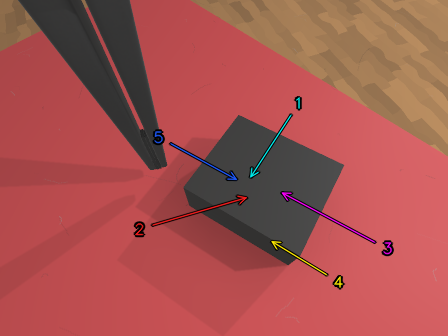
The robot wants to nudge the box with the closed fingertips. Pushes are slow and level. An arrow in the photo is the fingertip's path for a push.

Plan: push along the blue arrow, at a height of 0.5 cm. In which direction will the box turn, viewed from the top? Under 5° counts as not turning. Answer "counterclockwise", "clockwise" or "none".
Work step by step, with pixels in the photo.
The push goes from (170, 143) to (236, 179).
In the photo, it goes mostly right.
The center of mass is at (262, 186). Projected to the push's height, it's at (260, 192).
The push's line passes through the center of mass.
Pushing right, through the center of mass, slides it with almost no turn.
Answer: none
